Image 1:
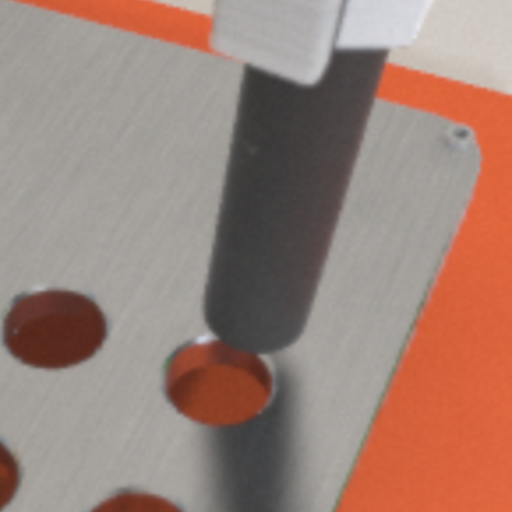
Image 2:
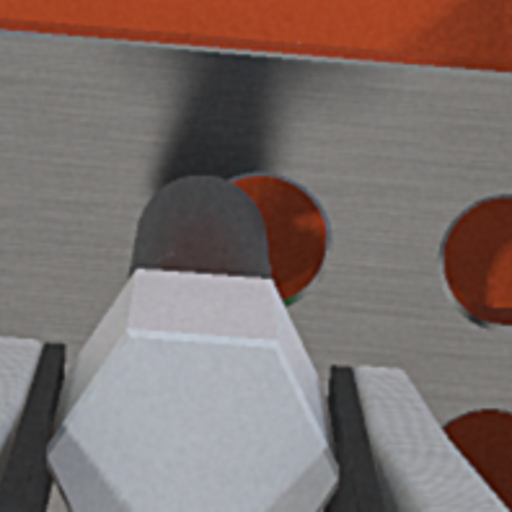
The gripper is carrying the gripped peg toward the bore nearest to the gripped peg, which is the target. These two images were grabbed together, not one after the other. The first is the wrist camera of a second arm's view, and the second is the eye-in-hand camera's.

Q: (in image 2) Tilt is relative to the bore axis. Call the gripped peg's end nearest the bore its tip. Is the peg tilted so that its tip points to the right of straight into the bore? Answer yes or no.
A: no

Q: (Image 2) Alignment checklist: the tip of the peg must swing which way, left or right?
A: right

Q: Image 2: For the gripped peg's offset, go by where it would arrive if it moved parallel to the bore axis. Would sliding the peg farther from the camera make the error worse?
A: No

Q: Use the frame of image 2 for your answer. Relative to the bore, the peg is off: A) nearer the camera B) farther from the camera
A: A

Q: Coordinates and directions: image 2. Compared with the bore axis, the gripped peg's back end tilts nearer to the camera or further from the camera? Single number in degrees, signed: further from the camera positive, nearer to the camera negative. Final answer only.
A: -6

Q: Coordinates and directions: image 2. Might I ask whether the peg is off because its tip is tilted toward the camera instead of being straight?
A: No

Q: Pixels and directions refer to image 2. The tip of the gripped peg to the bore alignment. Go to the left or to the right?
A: right

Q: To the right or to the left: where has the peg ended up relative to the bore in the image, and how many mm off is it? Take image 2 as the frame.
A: To the left, 7.6 mm

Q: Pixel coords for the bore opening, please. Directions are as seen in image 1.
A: (218, 379)

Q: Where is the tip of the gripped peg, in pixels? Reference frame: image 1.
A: (253, 316)

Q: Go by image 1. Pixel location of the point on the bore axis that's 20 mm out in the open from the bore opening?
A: (223, 290)

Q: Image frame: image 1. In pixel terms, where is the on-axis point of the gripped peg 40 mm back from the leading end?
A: (300, 121)

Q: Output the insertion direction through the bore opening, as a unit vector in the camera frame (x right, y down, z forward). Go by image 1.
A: [0.00, 0.53, 0.85]

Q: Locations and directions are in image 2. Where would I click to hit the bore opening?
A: (261, 241)

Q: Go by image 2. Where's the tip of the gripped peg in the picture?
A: (201, 238)

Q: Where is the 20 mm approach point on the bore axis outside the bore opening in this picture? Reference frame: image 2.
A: (257, 298)

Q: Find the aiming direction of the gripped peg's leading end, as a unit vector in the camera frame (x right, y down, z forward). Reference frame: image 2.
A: [0.01, 0.02, 1.00]

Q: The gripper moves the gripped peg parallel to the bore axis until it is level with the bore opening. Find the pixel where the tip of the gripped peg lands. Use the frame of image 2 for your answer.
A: (204, 217)

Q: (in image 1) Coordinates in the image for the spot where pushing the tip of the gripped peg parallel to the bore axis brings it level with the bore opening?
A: (251, 349)
